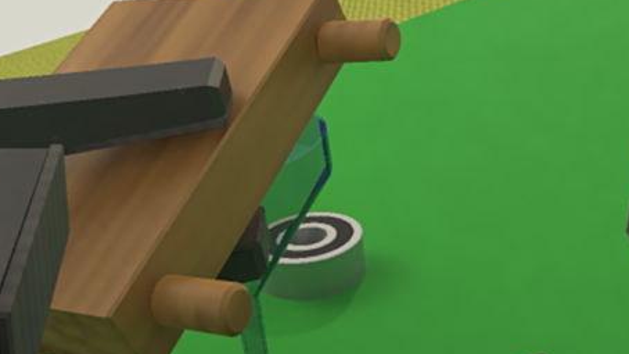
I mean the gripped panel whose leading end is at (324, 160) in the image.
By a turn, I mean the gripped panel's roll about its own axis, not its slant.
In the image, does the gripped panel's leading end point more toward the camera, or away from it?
toward

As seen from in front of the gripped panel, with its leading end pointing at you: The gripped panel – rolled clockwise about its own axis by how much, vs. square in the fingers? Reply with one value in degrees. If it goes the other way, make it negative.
-16
